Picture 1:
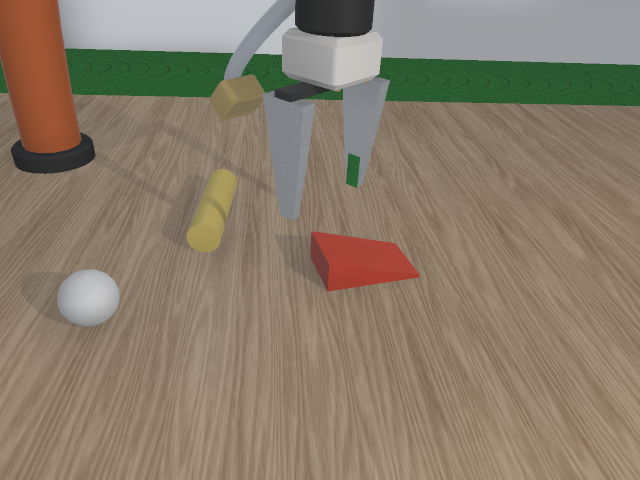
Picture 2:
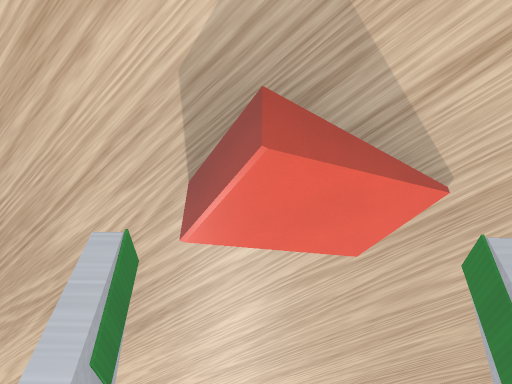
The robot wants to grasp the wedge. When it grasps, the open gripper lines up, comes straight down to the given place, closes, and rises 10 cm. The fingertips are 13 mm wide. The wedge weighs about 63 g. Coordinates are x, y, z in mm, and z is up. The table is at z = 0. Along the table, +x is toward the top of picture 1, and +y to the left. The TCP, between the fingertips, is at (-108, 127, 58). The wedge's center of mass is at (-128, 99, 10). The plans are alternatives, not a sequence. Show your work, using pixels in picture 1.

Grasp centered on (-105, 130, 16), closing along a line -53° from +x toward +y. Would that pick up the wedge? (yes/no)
Open fingertips: (282, 250) and (350, 225)
Their height above the table: 16 mm
Way in: clear.
The fingers overlap it by 11 mm from their tips.
They meet a corner or a slope.
That's too steep for friction to hold.
Answer: no

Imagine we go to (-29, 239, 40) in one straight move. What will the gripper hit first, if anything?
Path of the gripper's tip: (323, 199) to (211, 174)
Height above the table: 58 mm to 40 mm
Nothing is in the way.
Answer: Nothing
